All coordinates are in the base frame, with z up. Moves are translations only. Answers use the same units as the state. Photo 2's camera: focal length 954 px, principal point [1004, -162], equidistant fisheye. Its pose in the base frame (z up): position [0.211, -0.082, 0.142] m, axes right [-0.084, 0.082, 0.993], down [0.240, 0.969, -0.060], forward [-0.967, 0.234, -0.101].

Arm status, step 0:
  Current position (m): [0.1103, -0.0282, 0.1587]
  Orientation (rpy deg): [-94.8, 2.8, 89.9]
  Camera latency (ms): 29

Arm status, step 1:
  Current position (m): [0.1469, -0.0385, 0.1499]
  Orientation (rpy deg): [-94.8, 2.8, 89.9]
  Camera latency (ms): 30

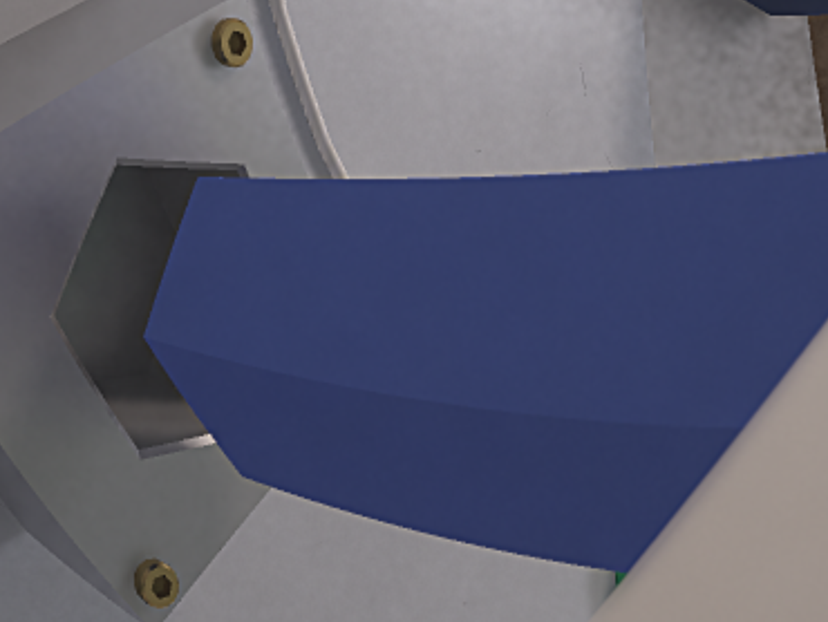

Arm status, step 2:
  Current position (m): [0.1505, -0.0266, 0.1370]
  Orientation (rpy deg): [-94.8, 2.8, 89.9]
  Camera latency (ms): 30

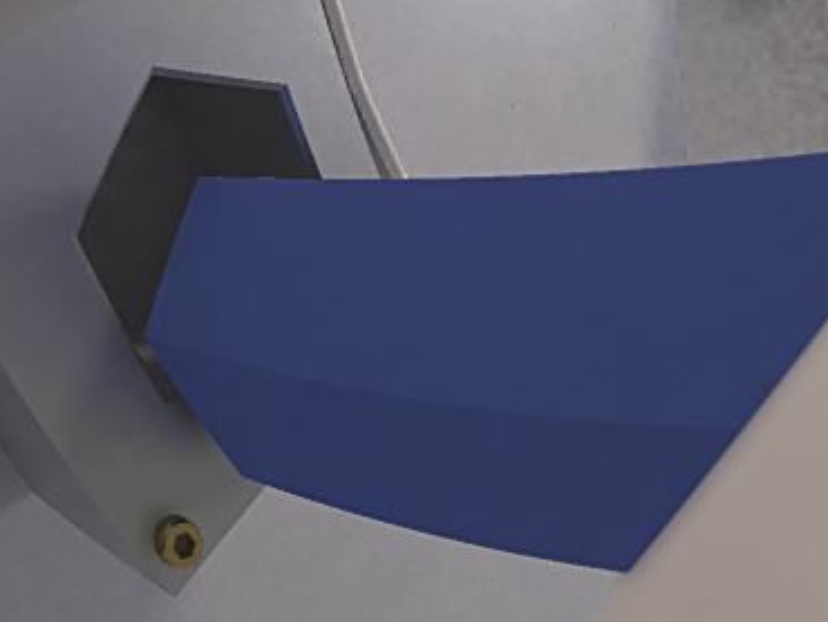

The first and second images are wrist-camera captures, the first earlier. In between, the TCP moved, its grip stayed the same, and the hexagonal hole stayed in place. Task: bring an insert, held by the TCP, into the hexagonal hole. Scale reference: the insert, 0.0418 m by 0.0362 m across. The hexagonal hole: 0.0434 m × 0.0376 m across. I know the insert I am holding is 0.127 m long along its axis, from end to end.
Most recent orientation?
[-94.8, 2.8, 89.9]
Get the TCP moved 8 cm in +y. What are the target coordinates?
[0.1505, 0.0534, 0.1370]
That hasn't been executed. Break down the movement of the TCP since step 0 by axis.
[0.0402, 0.0016, -0.0217]
